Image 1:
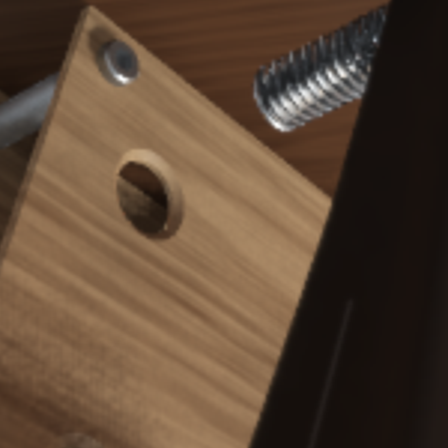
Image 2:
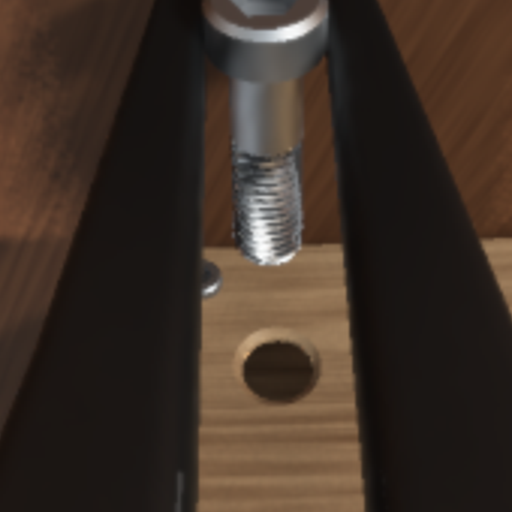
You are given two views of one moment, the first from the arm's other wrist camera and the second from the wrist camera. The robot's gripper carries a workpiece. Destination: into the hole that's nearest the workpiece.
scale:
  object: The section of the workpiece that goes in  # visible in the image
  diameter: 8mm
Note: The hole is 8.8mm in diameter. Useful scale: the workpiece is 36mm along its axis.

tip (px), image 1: [273, 100]
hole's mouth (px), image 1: [150, 194]
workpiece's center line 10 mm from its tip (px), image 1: [347, 63]
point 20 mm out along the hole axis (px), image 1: [285, 129]
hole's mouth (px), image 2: [277, 365]
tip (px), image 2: [267, 241]
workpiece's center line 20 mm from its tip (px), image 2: [266, 115]
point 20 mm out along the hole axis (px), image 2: [268, 266]
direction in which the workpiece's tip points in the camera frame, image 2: [0.05, 0.80, 0.60]
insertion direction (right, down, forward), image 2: [0.10, 0.76, 0.65]
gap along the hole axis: 17.7 mm
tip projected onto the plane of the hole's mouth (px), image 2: [275, 328]
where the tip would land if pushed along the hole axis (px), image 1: [158, 156]
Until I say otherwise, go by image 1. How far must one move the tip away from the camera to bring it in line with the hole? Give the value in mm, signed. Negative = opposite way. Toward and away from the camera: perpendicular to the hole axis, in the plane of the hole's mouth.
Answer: -4.0
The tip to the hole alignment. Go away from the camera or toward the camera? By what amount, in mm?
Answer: toward, 4.0 mm
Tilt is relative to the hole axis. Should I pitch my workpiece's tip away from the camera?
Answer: Yes.
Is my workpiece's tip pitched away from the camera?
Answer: No.
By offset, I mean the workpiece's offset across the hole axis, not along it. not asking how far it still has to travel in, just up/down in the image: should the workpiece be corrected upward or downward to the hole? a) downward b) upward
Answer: a
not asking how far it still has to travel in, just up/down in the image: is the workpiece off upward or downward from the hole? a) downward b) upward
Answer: b
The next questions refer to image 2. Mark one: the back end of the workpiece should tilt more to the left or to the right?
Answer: left
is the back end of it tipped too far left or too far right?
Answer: right
